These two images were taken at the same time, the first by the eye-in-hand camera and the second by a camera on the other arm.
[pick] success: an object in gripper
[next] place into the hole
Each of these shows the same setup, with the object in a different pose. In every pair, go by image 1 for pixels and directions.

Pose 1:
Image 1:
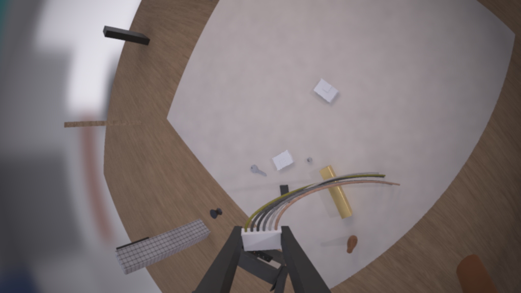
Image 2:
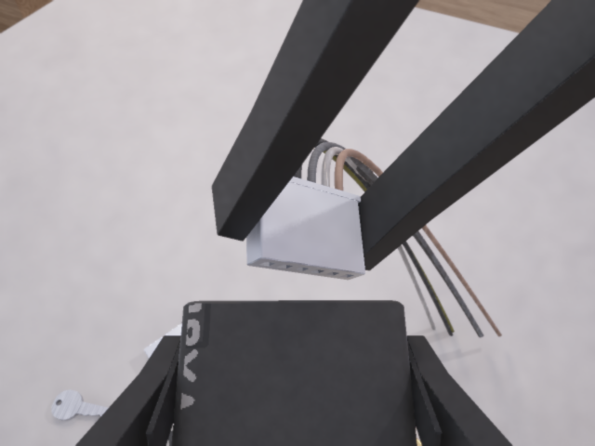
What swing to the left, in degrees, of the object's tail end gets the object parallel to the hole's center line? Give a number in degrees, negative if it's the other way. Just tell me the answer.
-2
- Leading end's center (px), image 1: (262, 247)
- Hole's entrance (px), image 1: (256, 252)
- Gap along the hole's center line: 11.4 mm

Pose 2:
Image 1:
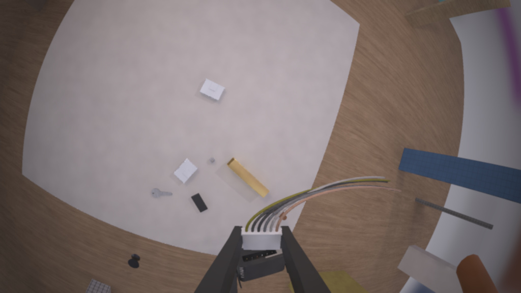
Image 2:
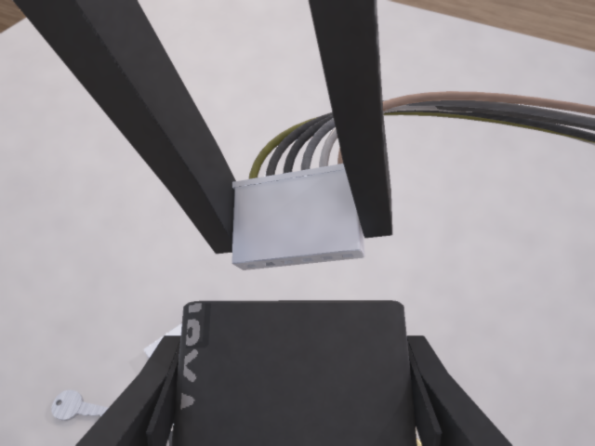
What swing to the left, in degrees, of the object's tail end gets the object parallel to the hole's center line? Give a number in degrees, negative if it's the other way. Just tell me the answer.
0
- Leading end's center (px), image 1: (261, 247)
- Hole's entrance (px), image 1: (259, 255)
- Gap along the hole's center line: 13.7 mm

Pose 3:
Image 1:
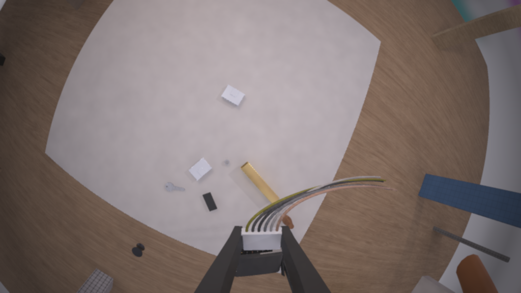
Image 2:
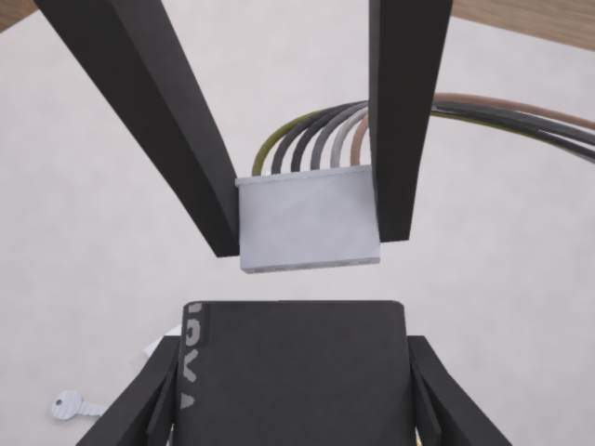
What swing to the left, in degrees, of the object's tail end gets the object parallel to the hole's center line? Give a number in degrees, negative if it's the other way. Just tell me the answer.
-2
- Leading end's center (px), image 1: (261, 247)
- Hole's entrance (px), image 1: (255, 250)
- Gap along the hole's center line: 10.5 mm
